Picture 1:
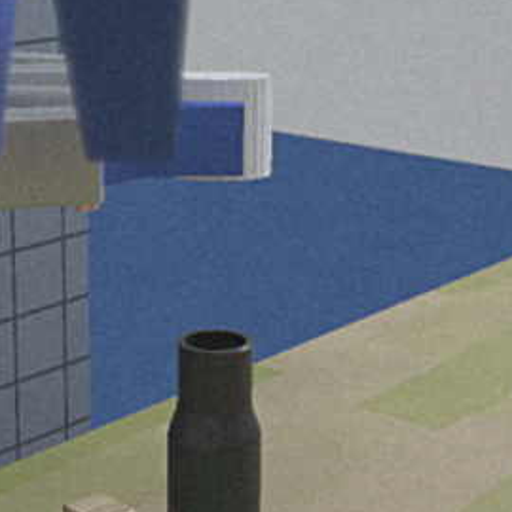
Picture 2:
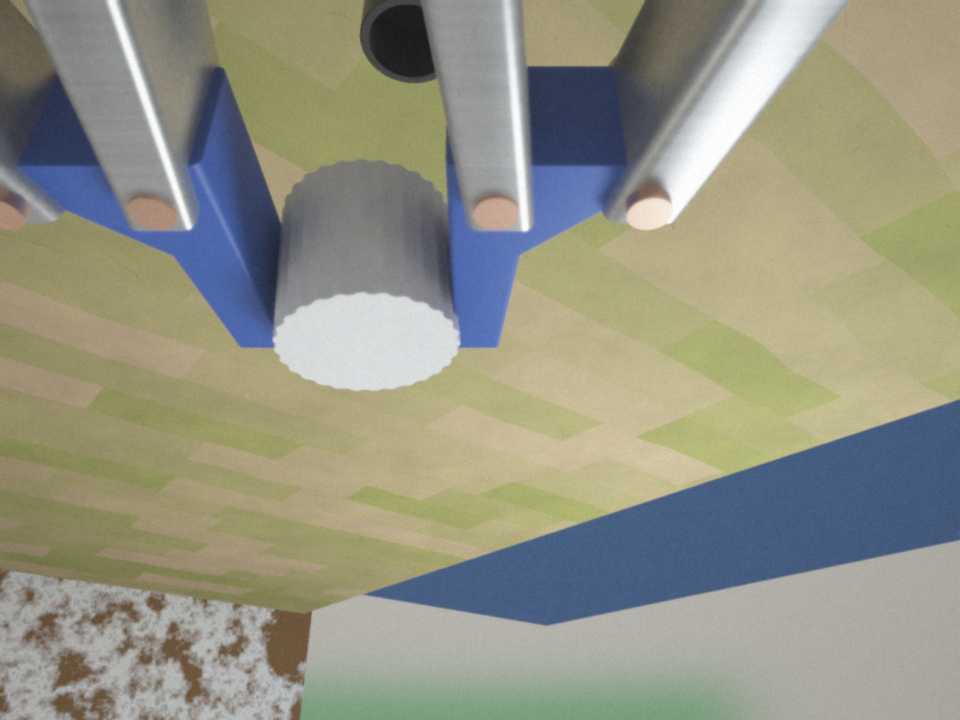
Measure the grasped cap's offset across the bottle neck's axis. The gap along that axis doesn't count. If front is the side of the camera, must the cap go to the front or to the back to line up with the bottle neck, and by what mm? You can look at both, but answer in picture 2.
To the front, 0.8 mm.
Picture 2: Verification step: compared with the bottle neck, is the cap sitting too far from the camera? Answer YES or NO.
YES
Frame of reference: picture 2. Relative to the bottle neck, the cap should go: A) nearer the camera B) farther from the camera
A
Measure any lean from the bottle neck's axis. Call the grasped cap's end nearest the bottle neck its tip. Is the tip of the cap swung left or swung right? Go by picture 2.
It's swung left.
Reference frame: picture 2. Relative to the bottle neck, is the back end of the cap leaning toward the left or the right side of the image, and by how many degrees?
Toward the right side, 4.8 degrees
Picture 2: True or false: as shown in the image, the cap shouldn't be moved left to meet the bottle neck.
True
